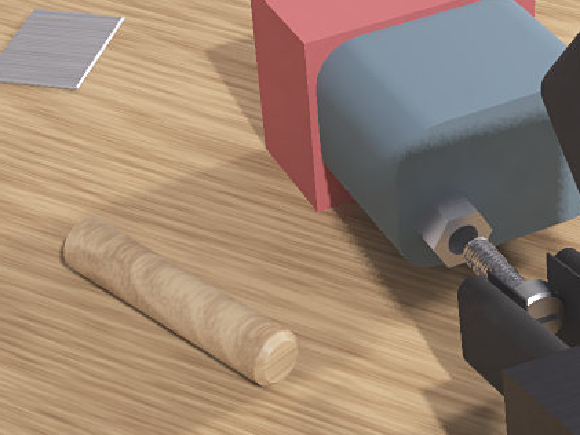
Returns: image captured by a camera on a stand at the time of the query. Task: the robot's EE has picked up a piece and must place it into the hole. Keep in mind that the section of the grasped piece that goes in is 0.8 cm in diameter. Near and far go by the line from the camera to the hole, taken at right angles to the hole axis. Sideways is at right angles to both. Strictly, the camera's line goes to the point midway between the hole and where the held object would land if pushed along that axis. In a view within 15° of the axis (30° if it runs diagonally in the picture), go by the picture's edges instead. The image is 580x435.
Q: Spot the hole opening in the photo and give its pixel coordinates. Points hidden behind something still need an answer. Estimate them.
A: (463, 239)
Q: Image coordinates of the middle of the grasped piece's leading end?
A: (475, 249)
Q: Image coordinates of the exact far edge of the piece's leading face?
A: (483, 258)
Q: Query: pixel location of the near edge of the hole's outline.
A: (455, 231)
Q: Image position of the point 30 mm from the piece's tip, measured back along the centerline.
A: (533, 313)
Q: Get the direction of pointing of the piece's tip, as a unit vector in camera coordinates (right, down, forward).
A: [-0.44, -0.57, 0.70]
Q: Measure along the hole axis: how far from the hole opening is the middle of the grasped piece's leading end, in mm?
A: 5.7 mm
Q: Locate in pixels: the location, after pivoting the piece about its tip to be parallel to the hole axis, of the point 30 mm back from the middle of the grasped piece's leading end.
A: (537, 317)
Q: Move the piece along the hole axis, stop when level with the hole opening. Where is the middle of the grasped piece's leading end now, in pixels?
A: (464, 237)
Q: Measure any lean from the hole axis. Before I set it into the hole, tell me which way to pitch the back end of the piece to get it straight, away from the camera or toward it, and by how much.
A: Away from the camera by 4°
